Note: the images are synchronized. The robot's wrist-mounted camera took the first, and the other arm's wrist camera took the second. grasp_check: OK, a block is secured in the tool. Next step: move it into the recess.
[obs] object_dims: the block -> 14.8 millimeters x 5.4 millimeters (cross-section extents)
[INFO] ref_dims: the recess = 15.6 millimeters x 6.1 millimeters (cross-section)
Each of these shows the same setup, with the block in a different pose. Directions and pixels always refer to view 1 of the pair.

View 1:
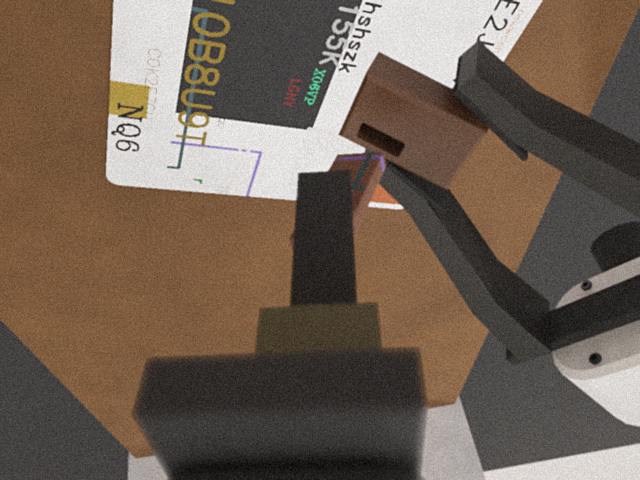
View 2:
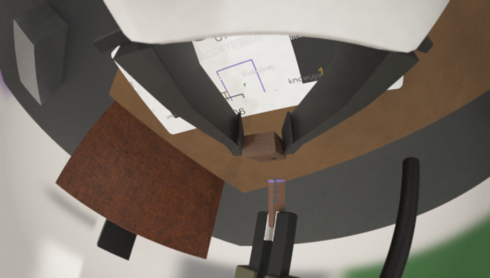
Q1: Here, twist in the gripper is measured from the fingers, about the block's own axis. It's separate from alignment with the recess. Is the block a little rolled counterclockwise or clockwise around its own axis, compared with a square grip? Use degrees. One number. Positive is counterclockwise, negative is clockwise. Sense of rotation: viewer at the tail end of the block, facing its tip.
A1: 11.3
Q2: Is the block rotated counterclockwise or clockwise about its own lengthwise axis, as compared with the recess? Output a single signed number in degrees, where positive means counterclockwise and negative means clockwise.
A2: 34.7
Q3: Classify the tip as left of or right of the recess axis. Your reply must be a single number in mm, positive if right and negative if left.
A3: -2.6

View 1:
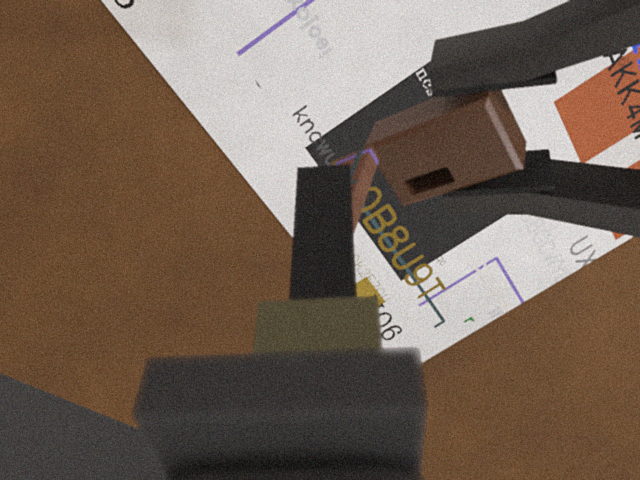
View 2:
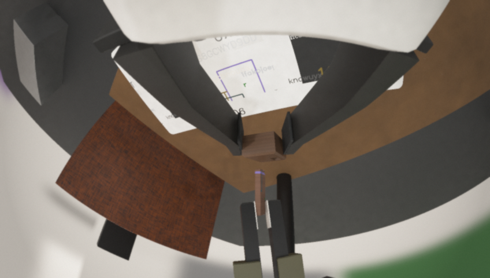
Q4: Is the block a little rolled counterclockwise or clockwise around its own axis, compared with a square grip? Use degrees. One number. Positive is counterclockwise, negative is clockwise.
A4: 29.2
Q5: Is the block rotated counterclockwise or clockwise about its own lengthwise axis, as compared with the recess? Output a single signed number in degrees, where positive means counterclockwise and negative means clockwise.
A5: -0.9
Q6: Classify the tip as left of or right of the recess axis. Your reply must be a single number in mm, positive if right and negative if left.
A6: -23.4

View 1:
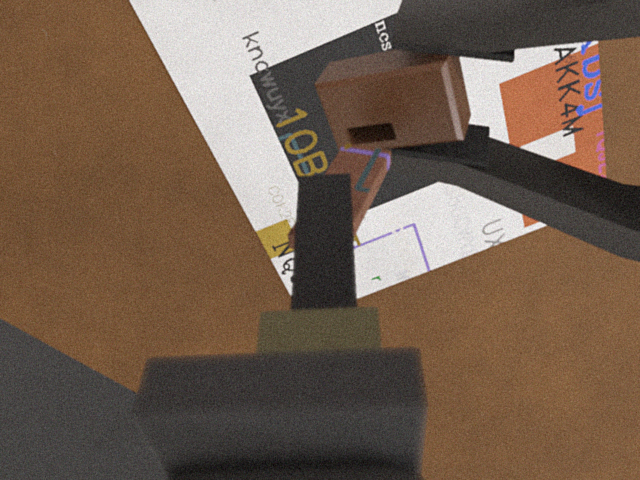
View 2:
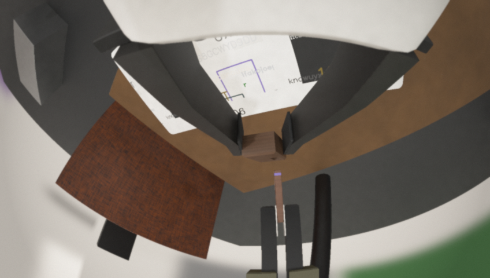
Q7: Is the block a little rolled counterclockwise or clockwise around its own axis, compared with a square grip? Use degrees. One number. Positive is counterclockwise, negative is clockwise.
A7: -0.1
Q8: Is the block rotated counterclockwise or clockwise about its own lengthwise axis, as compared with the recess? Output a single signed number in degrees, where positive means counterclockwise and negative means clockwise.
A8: -16.0
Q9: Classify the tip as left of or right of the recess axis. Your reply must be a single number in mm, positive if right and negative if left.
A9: 1.8
